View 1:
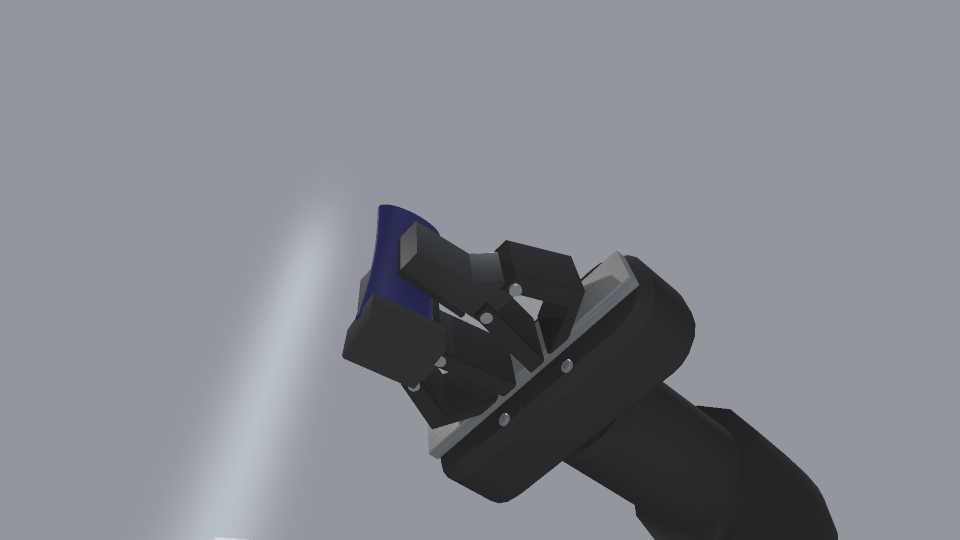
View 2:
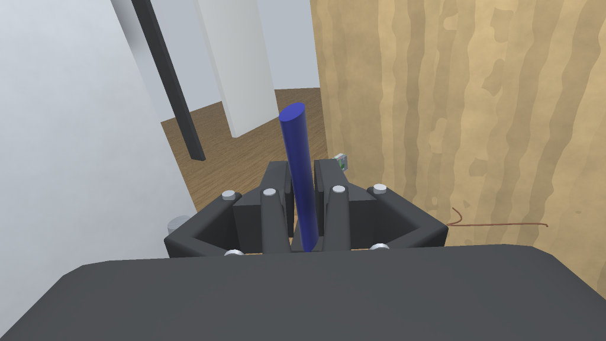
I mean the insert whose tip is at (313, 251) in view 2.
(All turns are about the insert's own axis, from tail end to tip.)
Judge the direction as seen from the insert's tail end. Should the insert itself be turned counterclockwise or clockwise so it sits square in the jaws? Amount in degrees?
9.4° counterclockwise
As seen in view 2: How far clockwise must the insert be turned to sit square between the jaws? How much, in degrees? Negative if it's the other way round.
-9.4
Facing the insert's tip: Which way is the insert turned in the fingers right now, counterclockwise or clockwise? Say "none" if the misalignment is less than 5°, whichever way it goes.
Counterclockwise
